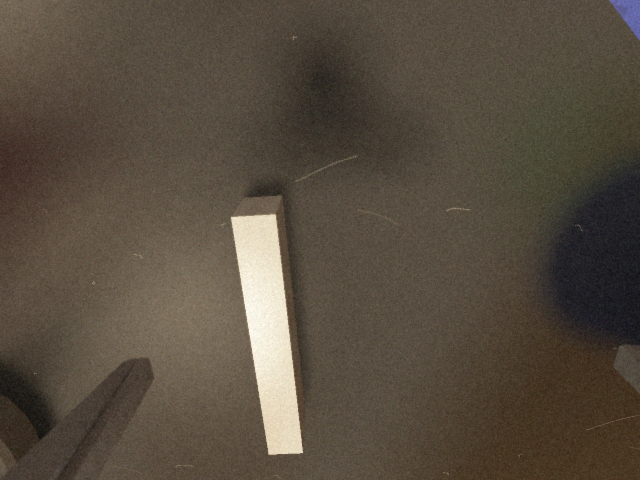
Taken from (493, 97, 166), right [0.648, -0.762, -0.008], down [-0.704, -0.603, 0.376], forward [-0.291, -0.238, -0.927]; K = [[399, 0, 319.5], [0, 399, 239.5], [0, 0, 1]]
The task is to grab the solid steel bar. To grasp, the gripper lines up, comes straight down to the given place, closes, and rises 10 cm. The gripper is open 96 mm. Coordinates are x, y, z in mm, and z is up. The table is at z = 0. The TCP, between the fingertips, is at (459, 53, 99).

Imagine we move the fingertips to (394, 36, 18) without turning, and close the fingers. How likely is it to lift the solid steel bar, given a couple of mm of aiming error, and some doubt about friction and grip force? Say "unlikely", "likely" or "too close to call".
likely

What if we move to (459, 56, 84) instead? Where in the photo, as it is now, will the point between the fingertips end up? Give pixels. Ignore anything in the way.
(361, 312)

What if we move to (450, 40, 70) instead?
(377, 337)

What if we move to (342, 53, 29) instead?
(182, 419)

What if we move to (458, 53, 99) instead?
(376, 364)

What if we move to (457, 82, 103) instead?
(257, 298)

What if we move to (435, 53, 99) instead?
(305, 428)

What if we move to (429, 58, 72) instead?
(282, 356)

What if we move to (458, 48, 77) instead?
(378, 319)
